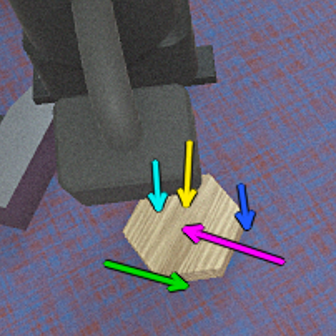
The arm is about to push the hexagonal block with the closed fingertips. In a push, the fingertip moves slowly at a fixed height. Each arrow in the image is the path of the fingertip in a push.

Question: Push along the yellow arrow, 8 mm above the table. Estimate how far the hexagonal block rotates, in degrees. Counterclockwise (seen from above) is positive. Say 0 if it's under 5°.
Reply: 0
